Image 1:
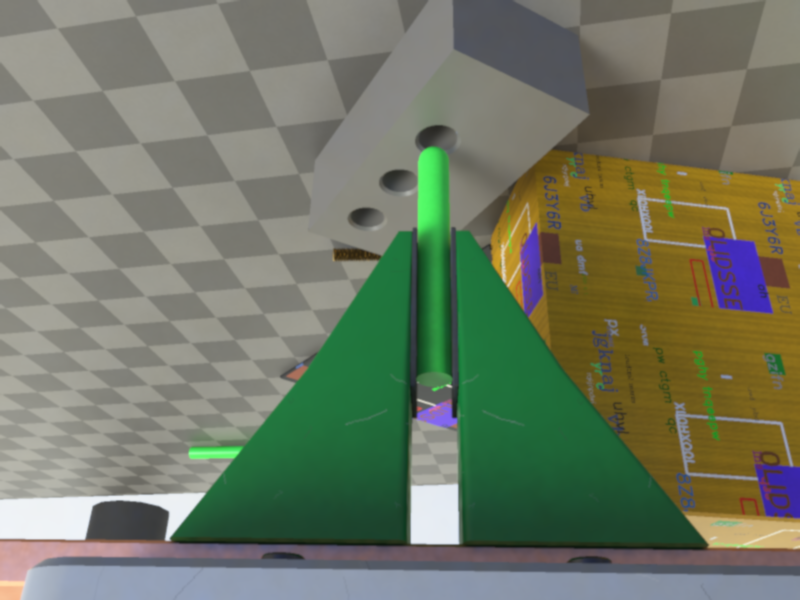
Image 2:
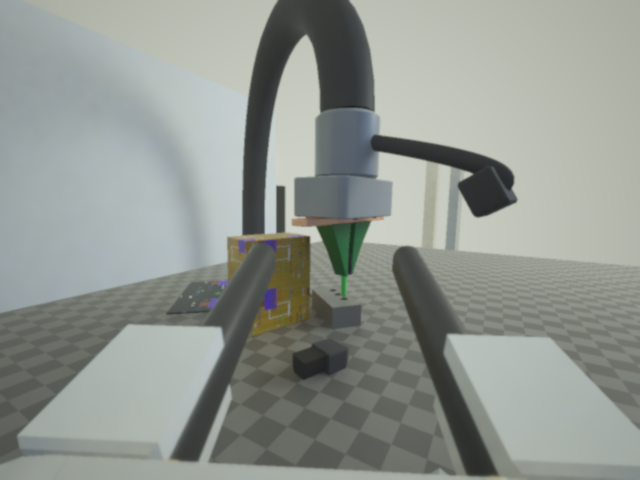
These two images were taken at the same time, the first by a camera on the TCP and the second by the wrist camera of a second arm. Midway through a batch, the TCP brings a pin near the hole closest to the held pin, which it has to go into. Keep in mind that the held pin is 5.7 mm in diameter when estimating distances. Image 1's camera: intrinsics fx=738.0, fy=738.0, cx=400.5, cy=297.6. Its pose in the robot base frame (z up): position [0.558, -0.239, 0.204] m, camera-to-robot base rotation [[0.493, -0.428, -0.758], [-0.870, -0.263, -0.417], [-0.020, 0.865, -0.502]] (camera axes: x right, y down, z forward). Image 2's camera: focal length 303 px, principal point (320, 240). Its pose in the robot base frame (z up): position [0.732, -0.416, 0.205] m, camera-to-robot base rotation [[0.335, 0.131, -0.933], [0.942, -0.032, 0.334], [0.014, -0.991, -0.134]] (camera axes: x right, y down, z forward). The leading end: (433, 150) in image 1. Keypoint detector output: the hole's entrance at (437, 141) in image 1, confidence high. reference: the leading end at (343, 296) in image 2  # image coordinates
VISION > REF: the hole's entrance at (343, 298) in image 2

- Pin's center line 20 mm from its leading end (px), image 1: (434, 237)
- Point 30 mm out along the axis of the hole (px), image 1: (438, 275)
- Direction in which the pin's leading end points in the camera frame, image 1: [0.02, -0.86, 0.50]
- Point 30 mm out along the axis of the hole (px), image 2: (344, 269)
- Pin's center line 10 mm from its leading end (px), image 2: (343, 286)
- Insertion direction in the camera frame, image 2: [-0.01, 0.99, 0.13]
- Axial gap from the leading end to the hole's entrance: 1.8 mm
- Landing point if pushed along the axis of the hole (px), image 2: (343, 298)
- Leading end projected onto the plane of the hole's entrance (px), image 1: (433, 143)
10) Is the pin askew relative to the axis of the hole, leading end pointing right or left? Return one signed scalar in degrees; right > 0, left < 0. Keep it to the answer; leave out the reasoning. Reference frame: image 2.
0
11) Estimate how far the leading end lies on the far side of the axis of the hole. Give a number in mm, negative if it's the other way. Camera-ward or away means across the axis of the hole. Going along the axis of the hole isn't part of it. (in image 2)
+1.0
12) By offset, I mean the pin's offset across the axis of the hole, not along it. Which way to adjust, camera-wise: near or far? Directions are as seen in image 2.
Near.
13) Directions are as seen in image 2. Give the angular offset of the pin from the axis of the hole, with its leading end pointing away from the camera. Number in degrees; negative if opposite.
0
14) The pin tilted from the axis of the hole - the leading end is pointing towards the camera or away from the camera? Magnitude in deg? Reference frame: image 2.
0 degrees
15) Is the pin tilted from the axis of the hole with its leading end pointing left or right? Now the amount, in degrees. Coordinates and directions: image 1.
0 degrees
